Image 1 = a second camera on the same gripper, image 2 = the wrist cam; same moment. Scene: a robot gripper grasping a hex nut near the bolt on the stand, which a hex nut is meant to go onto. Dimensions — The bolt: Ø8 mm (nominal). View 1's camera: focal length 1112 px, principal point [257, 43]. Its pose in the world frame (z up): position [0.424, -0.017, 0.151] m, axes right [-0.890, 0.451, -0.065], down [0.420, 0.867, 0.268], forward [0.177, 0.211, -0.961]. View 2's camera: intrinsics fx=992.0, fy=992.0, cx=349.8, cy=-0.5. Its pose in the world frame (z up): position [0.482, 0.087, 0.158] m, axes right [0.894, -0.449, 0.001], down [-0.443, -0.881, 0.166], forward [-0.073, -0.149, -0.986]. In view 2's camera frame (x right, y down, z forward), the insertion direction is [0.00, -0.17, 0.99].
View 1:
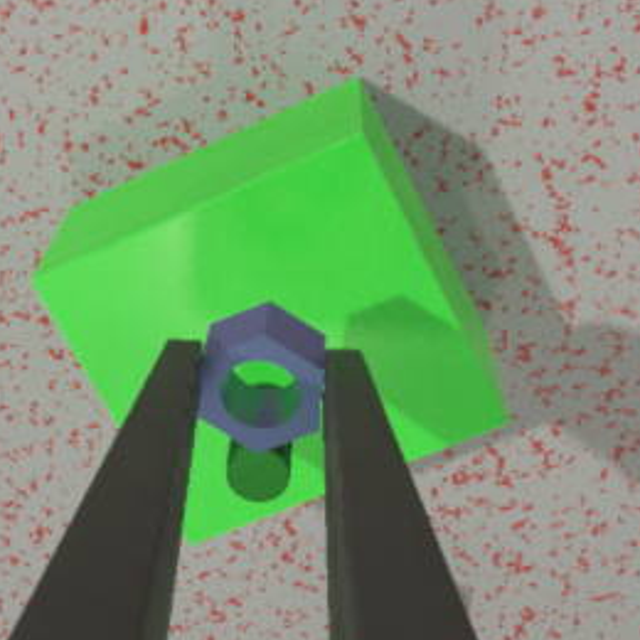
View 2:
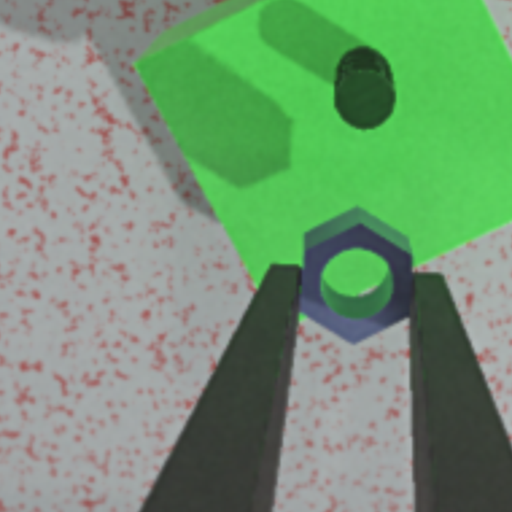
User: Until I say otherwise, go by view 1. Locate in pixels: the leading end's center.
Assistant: [266, 356]
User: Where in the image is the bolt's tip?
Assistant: [257, 476]
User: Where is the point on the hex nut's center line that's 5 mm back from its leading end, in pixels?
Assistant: [262, 384]
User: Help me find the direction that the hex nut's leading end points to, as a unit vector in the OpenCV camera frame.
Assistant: [0.10, -0.33, 0.94]
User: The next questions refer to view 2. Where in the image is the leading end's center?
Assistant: [354, 263]
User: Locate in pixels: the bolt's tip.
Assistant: [365, 100]
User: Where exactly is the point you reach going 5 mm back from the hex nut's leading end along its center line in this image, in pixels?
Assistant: [356, 278]
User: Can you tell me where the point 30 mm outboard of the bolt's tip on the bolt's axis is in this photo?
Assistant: [370, 184]
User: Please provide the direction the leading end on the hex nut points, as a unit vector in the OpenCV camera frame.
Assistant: [-0.04, -0.10, 0.99]
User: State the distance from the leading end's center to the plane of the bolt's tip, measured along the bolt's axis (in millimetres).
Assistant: 5.1 mm
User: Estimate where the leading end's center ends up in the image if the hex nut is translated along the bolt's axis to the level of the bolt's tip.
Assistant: [354, 246]
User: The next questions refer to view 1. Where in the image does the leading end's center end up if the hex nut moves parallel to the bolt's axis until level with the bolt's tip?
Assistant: [269, 332]
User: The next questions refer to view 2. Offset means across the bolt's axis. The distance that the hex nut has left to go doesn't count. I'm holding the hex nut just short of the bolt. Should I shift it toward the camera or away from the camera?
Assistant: I should shift it toward the camera.
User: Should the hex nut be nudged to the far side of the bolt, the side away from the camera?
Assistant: No
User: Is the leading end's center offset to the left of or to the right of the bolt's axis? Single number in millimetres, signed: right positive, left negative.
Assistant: -2.0
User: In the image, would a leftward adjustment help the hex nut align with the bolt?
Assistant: No
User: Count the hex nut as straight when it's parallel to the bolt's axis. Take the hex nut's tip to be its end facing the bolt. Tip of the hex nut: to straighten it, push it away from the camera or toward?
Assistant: Toward
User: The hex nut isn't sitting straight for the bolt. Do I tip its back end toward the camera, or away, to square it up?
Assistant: Away
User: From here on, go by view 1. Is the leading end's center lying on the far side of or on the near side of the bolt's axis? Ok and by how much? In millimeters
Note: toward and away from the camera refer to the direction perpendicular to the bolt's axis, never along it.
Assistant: Near side, 19.3 mm
